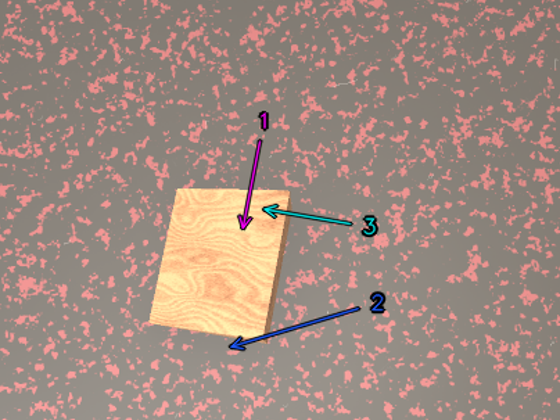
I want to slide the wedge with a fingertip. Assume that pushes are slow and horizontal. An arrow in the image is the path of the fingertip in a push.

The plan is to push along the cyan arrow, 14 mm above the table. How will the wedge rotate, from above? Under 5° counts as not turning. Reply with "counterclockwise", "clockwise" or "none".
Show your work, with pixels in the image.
The push goes from (350, 223) to (264, 209).
In the image, it goes mostly left.
The center of mass is at (234, 264).
The push's line passes above the center of mass.
Pushing left, above the center of mass, turns it counterclockwise.
Answer: counterclockwise
